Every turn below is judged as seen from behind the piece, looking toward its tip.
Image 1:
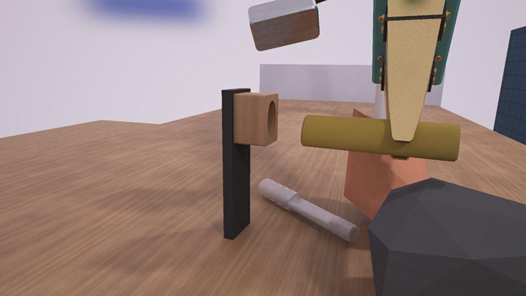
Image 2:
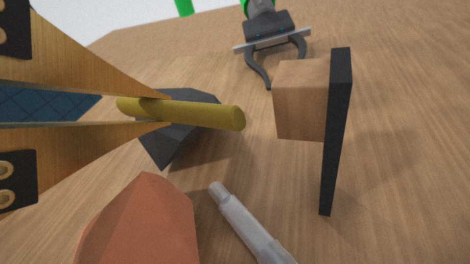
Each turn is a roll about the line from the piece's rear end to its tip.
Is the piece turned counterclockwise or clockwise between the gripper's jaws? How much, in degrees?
counterclockwise, 25 degrees
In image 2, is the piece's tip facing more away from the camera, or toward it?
toward
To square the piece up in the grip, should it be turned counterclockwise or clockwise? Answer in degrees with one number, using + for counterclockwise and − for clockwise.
-25
